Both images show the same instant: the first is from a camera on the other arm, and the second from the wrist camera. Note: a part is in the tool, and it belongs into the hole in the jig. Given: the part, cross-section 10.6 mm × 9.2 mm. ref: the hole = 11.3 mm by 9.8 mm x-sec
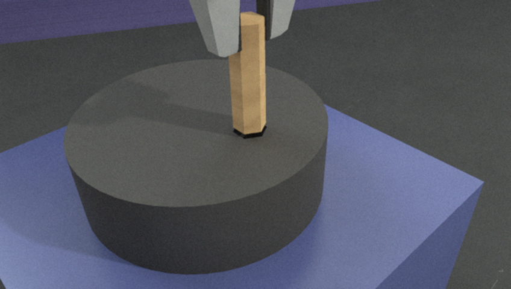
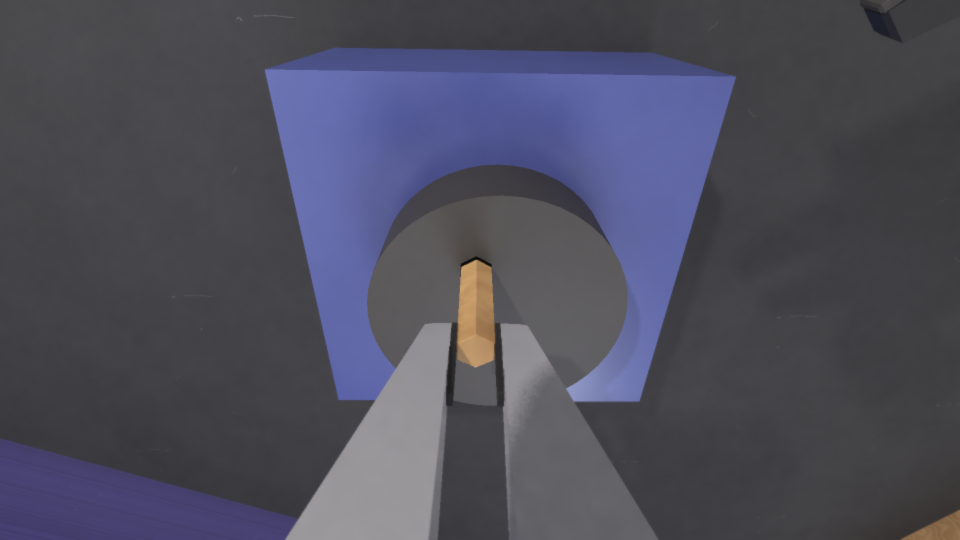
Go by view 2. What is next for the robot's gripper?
It's lined up and straight, so push it straight in.
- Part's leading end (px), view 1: [249, 125]
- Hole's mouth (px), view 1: [249, 129]
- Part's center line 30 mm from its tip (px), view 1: [246, 36]
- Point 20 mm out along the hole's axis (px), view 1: [247, 73]
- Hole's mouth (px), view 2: [476, 271]
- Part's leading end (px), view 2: [476, 274]
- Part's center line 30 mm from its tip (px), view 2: [475, 337]
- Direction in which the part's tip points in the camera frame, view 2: [0.00, -0.52, 0.85]
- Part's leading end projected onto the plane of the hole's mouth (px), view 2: [476, 271]
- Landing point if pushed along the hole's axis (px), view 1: [249, 129]

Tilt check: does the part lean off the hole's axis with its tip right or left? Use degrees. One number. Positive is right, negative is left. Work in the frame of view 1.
0
